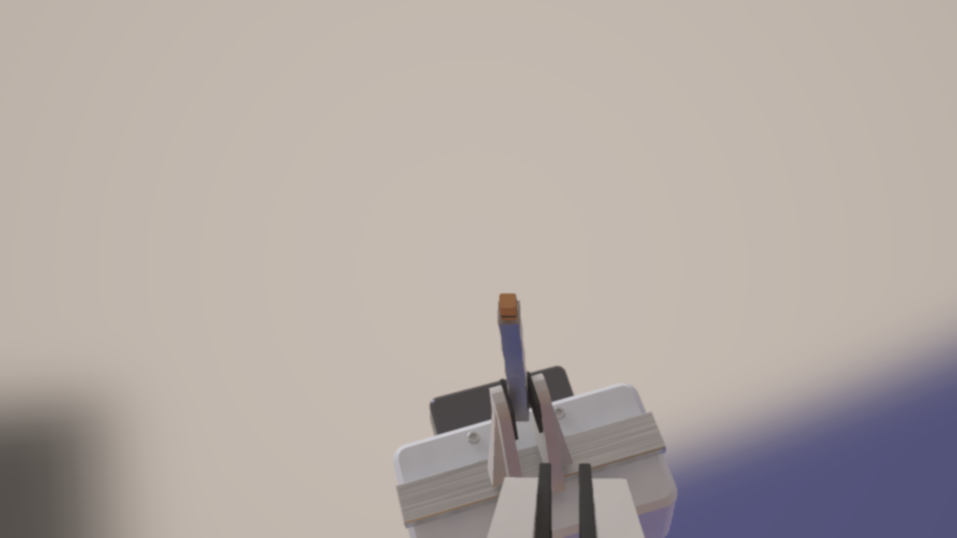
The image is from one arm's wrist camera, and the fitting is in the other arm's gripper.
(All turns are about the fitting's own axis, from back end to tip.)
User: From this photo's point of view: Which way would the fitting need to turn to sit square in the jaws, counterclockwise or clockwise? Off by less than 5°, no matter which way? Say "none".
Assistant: Counterclockwise

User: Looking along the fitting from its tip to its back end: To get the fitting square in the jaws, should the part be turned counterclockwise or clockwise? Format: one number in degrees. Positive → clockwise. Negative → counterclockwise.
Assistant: -16.6

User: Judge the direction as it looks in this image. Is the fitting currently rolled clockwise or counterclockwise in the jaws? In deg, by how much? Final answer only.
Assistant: Clockwise, 16.6°
